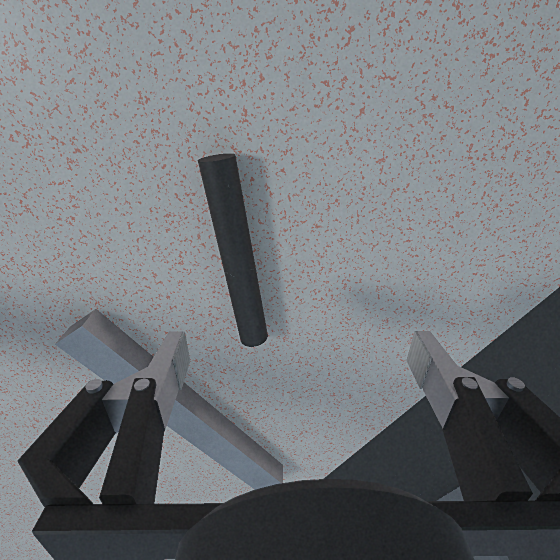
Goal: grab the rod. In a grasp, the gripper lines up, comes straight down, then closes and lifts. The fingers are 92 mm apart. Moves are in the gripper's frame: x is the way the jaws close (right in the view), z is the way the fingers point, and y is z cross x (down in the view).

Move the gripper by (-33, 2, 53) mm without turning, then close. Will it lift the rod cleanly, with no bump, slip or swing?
No

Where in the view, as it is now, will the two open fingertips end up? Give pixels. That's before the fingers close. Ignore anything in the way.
(151, 282) and (317, 282)

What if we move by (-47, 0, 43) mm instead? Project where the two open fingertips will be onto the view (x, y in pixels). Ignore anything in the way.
(116, 290) and (292, 290)

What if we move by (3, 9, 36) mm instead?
(212, 312) and (388, 312)

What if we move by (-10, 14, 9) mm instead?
(174, 356) and (375, 355)

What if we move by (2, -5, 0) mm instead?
(191, 337) and (417, 337)
